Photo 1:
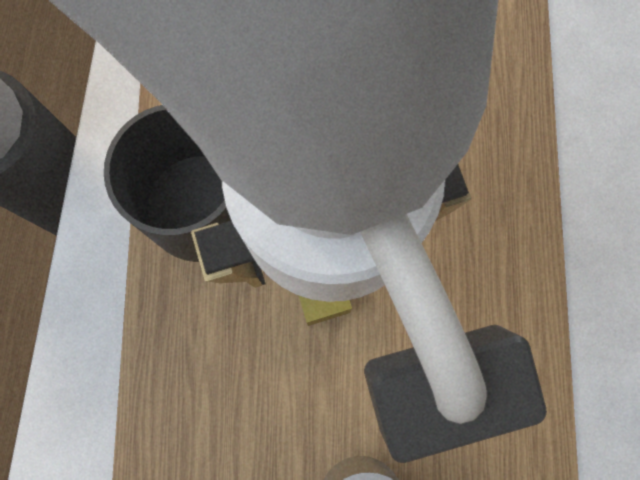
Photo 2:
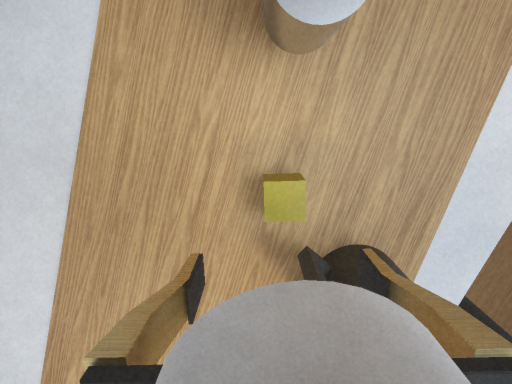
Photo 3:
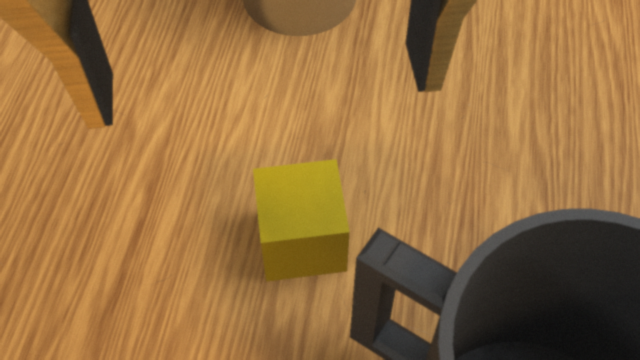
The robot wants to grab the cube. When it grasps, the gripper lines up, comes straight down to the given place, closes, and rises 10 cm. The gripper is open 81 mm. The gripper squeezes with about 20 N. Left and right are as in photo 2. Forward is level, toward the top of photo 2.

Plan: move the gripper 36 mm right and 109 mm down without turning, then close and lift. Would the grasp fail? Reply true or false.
true

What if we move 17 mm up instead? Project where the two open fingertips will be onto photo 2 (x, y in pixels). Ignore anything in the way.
(198, 284) and (368, 280)

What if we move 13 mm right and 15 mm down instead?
(230, 256) and (371, 252)

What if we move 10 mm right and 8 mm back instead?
(223, 283) and (374, 279)
